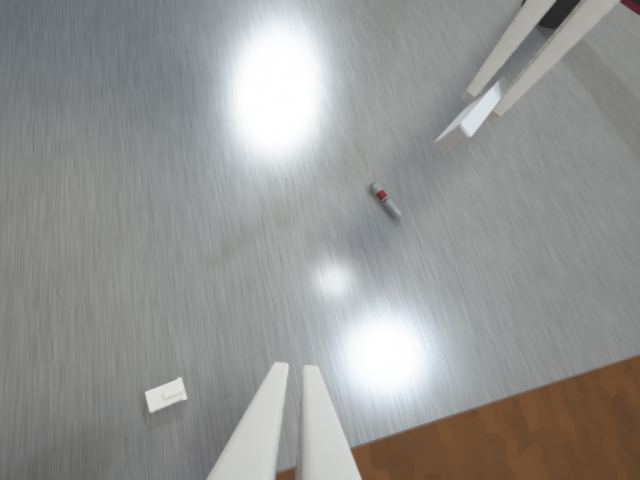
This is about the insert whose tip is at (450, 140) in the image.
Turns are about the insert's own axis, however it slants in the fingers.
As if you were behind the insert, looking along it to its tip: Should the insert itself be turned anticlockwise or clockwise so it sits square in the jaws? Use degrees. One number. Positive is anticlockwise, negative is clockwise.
-15
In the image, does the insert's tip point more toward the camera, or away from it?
toward
